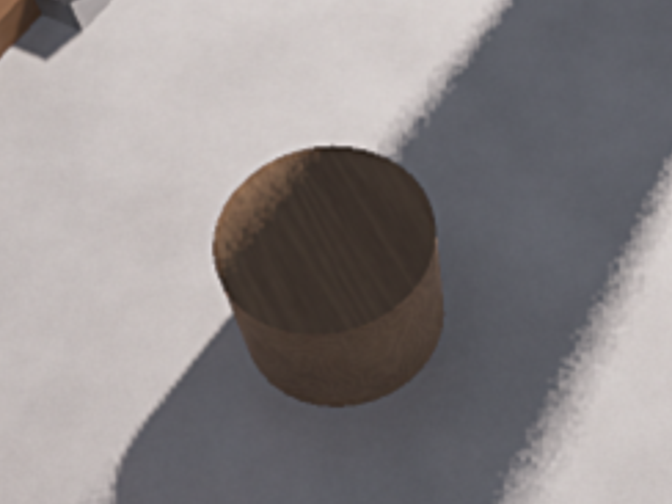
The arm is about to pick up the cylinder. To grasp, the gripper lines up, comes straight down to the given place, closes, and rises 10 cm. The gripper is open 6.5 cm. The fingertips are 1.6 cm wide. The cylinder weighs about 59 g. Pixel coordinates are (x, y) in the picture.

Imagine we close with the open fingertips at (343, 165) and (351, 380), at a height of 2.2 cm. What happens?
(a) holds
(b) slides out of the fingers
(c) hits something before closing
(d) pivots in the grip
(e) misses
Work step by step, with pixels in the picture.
Way in: clear.
The fingers overlap it by 2.0 cm from their tips.
Width at the pads: 5.4 cm
Once gripped, the pads press on it head-on.
Weight: about 59 g
Center of mass: (335, 277), 0.4 cm horizontally from the middle of where it's gripped
The pads can hold that.
Answer: a
